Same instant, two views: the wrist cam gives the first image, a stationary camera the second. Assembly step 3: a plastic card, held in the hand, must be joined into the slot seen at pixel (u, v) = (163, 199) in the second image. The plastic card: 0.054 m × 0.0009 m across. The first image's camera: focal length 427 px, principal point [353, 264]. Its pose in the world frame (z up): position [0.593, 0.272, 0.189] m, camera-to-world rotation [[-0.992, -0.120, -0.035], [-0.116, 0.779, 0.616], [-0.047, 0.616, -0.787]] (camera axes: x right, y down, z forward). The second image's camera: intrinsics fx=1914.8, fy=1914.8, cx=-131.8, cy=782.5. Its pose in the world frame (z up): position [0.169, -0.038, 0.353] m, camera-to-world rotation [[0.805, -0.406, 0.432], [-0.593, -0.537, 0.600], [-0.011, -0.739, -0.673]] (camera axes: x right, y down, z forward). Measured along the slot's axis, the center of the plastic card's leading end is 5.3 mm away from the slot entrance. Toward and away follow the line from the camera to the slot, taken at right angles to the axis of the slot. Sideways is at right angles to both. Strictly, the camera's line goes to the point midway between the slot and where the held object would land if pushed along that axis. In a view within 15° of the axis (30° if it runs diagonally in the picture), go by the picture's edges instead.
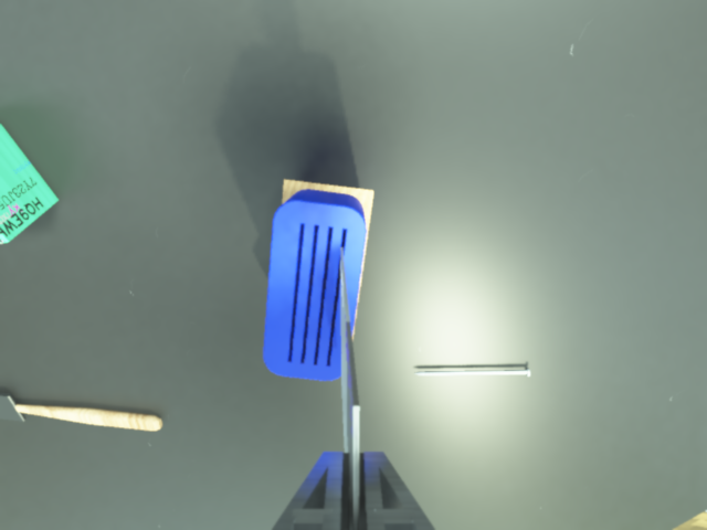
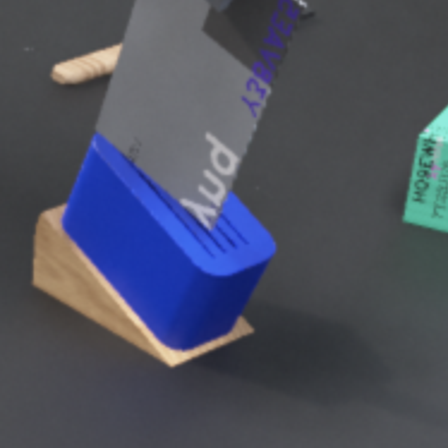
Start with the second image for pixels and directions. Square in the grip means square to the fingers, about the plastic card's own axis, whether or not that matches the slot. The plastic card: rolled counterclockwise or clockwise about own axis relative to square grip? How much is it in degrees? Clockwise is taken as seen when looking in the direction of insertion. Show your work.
Across its tip, its midline runs from [98, 131] to [209, 228]
Square in the fingers, that would run from [98, 132] to [209, 228]
So it's rolled about 0°
=> 0°
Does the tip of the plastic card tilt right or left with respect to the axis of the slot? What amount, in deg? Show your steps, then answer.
Tip at [153, 179]
50 mm back along its center line: [199, 53]
If it were straight, that would be at [209, 54]
The difference has a component of 10.0 px left
At about 3.33 px/mm, that's 10.0 / 3.33 = 3.0 mm
Its rear end leans asin(3.0 / 50) = 3° that way, so its tip points right
=> right, 3°
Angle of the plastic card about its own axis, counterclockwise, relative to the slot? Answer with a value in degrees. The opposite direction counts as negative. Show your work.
Across its tip, its midline runs from [98, 131] to [209, 228]
Matched to the slot, that would run from [105, 128] to [202, 232]
So it's rolled about 7° counterclockwise
=> +7
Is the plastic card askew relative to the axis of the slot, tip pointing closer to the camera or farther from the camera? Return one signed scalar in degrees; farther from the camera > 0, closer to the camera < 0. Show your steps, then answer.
If it were straight, the plastic card would be seen about 51° from end-on
It's seen about 50° from end-on
Its rear end leans 51 - 50 = 1° closer to the camera, so its tip points farther from the camera
=> +1
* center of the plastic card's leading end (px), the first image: [342, 318]
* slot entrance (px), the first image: [336, 300]
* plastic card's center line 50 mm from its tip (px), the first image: [347, 406]
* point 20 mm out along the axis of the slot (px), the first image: [333, 323]
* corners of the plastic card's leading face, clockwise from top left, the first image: [340, 250], [342, 250], [343, 380], [341, 380]
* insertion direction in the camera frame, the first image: [0.00, -0.28, 0.96]
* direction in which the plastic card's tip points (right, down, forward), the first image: [-0.05, -0.32, 0.95]
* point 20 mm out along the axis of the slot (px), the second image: [184, 152]
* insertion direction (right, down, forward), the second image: [-0.21, 0.49, 0.85]
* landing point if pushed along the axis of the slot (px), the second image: [148, 192]
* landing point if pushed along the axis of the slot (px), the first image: [342, 313]
